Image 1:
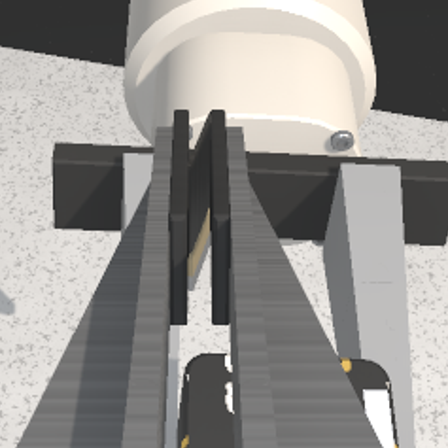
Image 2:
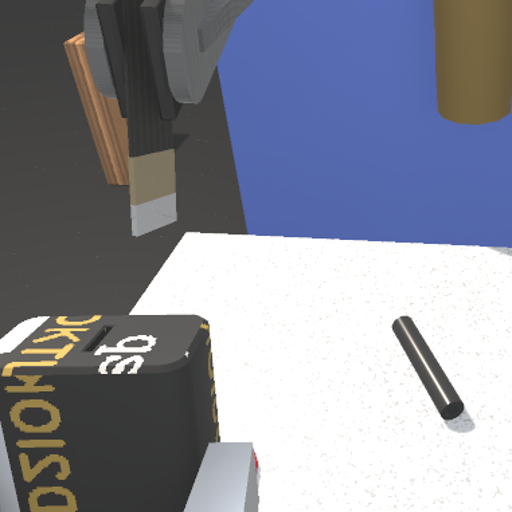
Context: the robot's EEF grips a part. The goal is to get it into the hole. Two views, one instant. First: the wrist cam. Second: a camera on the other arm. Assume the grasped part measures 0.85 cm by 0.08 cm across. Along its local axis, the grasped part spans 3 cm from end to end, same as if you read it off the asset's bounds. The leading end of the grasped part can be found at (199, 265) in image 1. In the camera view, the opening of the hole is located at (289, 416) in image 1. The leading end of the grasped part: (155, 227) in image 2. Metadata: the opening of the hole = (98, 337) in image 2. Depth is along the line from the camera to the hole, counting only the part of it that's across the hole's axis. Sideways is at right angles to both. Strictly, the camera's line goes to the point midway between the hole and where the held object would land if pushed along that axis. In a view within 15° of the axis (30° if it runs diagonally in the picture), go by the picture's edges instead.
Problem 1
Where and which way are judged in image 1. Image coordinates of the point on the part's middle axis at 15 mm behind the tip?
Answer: (199, 207)
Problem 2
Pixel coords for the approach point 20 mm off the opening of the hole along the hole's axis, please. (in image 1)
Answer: (308, 354)
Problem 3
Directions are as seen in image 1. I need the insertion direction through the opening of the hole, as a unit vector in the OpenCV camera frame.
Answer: [-0.07, 0.70, 0.71]
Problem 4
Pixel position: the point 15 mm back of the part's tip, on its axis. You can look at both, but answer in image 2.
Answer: (150, 113)
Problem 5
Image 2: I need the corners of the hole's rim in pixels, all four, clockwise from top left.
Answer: (105, 325), (112, 325), (91, 350), (83, 350)
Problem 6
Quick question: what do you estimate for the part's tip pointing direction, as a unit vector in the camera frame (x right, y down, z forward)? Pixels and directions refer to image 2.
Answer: [-0.06, 0.96, 0.29]
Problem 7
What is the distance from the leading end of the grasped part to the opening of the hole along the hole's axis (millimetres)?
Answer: 22
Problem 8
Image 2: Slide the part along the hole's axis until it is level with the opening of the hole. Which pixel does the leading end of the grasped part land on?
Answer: (172, 374)
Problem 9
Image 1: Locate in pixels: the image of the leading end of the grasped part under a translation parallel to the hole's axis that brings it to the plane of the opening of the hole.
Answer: (190, 338)
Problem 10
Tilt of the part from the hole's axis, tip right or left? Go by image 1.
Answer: right
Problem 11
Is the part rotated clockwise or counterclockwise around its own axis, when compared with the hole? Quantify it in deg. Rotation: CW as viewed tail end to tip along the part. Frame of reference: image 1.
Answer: 18° clockwise
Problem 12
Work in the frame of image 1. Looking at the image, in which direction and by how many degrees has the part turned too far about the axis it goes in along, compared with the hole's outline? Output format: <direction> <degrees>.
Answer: clockwise 18
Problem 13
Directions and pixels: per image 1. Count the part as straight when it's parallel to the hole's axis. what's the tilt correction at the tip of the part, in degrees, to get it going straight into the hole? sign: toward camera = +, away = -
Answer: +2°
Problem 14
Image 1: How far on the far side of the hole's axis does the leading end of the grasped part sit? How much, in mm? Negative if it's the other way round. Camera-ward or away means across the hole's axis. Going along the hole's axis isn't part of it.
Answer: +9
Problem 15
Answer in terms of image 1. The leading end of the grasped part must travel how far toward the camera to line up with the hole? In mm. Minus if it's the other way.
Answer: +9
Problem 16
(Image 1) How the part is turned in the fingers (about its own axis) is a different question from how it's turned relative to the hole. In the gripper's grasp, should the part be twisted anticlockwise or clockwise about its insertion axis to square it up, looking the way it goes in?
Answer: Anticlockwise
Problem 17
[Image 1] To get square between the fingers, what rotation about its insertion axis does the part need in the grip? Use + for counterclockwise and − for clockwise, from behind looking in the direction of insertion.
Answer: 18°
